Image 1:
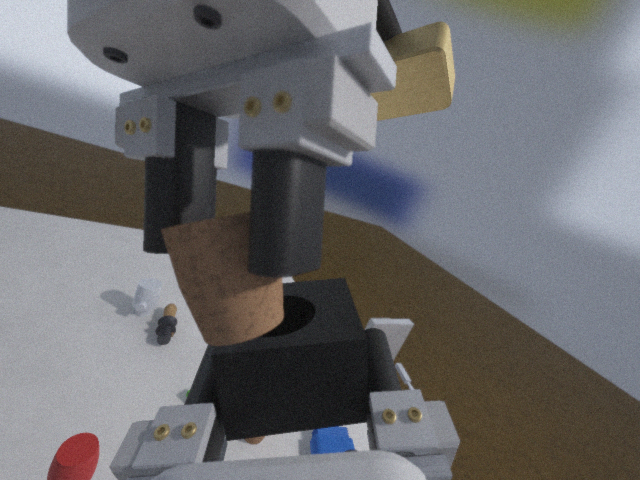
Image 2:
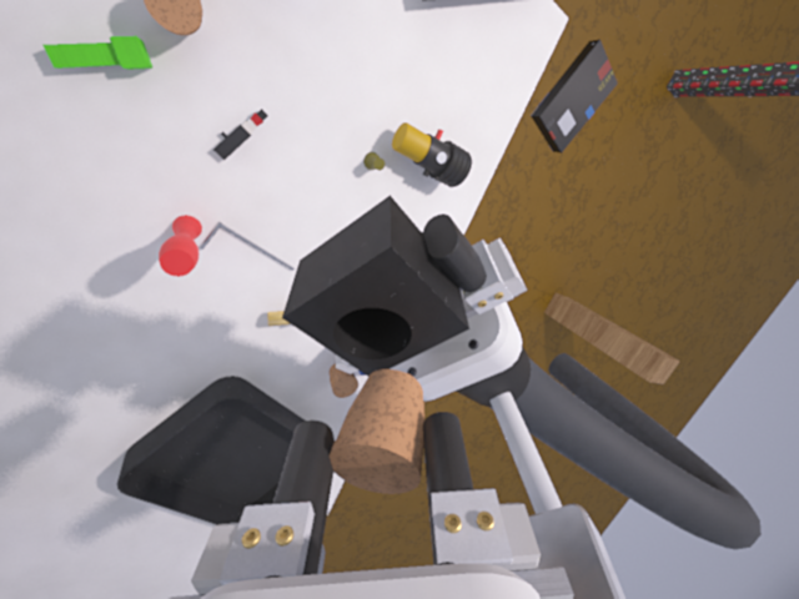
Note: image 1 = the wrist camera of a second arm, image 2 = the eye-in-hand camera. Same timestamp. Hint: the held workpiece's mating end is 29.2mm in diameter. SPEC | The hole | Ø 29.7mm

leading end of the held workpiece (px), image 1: (245, 326)
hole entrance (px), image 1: (277, 313)
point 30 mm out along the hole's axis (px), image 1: (269, 239)
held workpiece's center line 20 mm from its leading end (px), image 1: (230, 261)
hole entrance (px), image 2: (372, 335)
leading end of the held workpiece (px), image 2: (394, 388)
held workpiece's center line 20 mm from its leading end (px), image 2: (383, 434)
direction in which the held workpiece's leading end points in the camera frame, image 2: [0.16, -0.59, 0.79]
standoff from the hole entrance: 10 mm
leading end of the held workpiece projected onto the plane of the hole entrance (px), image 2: (393, 369)
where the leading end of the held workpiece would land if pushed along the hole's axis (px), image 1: (249, 353)
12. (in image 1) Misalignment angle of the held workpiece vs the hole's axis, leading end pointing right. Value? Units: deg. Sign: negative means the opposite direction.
5
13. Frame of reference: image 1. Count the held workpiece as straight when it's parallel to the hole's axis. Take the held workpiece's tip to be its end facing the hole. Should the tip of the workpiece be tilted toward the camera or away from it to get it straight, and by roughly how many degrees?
Away from the camera, 12°
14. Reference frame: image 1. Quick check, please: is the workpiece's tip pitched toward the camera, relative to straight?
Yes
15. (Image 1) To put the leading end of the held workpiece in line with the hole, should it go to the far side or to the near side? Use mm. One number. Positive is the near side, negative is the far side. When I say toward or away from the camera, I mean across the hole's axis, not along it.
-20
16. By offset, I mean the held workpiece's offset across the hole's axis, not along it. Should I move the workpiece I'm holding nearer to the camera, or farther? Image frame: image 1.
I should move it farther.
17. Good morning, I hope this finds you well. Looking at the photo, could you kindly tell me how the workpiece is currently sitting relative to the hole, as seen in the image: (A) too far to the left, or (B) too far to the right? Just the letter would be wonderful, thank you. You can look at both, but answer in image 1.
A
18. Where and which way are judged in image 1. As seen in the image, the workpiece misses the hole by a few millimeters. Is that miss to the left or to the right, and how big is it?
To the left, 11 mm
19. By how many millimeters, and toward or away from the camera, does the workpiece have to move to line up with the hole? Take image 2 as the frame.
21 mm toward the camera.
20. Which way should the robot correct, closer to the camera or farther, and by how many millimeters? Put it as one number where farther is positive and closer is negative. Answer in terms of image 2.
-21 mm
